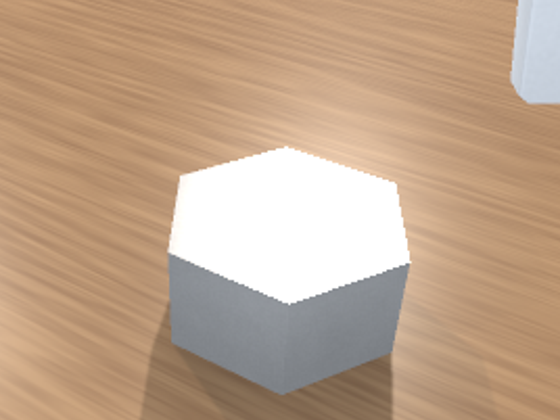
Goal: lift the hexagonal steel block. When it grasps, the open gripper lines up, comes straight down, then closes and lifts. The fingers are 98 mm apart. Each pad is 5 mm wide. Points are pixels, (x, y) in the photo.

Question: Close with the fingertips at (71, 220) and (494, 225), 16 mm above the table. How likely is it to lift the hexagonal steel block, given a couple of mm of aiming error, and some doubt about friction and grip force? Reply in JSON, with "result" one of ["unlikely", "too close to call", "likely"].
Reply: {"result": "likely"}
